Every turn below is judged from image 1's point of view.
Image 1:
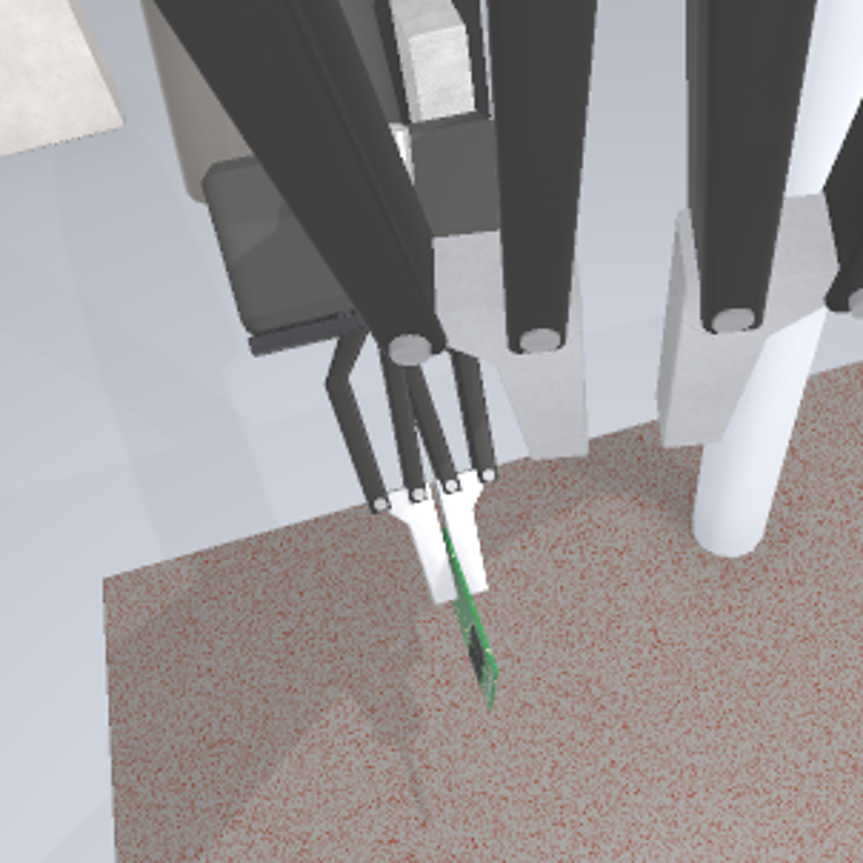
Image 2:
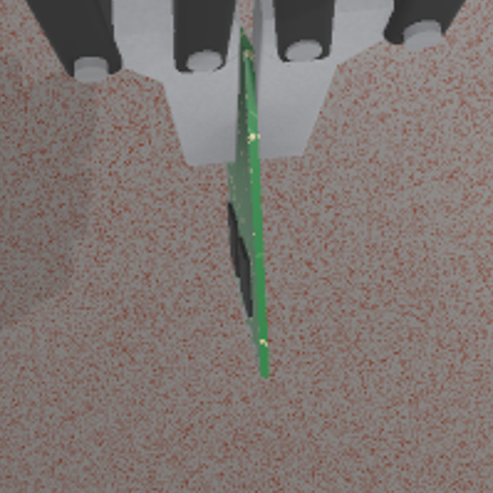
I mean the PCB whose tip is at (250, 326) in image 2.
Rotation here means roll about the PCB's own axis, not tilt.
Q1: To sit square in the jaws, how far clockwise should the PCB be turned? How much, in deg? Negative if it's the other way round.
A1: -5
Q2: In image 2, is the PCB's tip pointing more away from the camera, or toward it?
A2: Away
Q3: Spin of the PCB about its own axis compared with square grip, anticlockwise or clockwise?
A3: Clockwise
